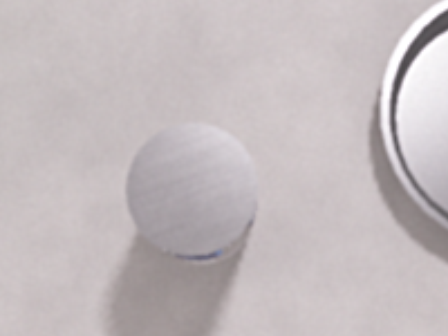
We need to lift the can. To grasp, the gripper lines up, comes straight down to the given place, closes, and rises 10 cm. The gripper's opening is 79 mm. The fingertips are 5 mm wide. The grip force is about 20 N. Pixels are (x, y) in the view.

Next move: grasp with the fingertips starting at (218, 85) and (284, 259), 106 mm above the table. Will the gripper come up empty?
Yes
